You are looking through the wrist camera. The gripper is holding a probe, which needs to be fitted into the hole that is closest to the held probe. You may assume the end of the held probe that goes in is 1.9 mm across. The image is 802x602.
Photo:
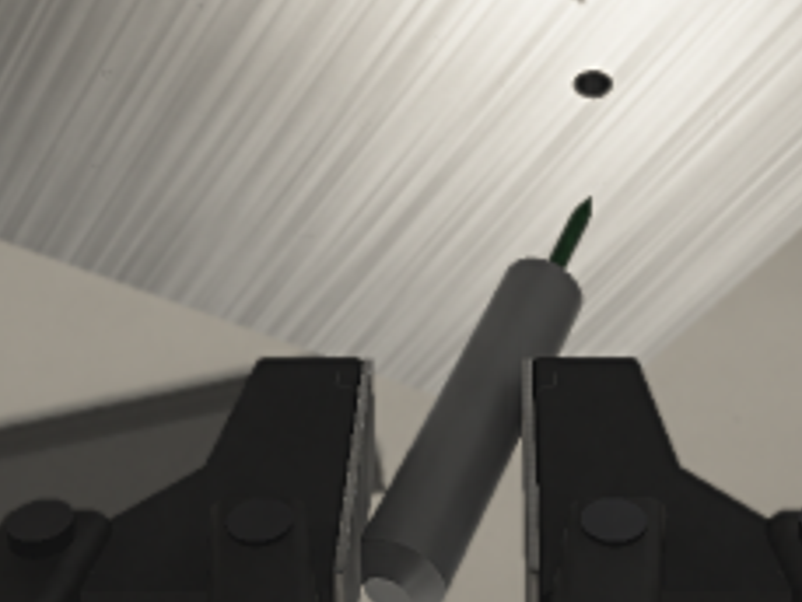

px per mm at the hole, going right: 9.2
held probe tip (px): (590, 196)
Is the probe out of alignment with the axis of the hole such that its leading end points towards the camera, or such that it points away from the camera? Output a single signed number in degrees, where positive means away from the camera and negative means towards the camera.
10
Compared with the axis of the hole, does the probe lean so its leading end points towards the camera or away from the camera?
away
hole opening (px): (592, 84)
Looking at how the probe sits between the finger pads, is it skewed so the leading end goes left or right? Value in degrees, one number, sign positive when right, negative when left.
21
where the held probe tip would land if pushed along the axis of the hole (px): (587, 78)
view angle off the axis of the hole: 44°
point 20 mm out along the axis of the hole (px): (596, 225)
